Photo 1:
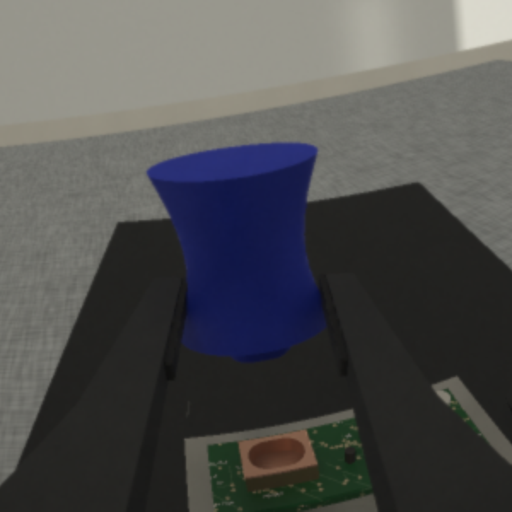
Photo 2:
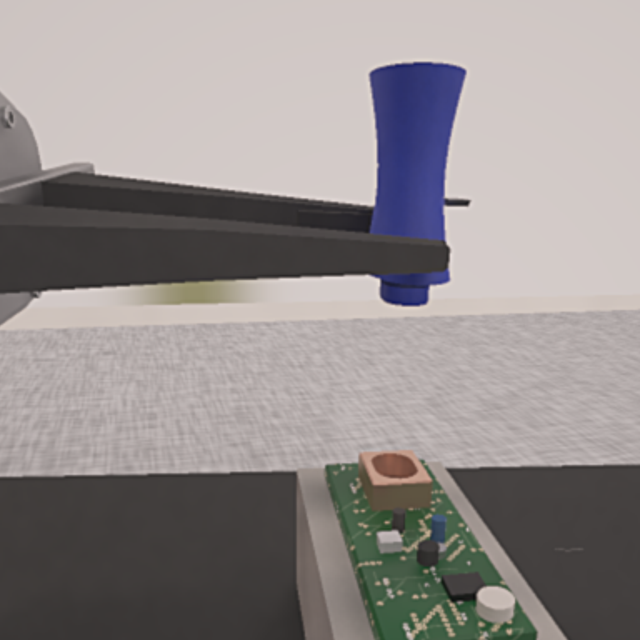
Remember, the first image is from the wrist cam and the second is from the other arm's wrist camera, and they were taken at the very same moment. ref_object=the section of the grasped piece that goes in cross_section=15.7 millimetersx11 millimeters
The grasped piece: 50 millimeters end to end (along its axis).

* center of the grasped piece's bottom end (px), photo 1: (259, 347)
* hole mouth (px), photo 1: (276, 453)
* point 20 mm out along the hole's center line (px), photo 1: (269, 411)
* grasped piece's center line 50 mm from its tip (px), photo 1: (232, 163)
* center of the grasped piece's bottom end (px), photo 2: (403, 300)
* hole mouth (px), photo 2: (394, 465)
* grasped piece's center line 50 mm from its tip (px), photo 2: (415, 76)
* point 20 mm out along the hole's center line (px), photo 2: (398, 394)
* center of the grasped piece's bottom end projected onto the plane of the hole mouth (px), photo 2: (394, 465)
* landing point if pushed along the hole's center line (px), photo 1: (276, 453)
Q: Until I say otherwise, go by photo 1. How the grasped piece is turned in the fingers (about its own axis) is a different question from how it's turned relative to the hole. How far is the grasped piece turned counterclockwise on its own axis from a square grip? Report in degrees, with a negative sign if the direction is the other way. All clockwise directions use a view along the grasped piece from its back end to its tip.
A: 7
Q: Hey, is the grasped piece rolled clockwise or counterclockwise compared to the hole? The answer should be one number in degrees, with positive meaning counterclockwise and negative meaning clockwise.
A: 0
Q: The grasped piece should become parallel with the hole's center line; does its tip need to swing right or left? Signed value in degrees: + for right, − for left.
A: 0
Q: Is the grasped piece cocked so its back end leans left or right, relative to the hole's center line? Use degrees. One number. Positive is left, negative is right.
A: 0
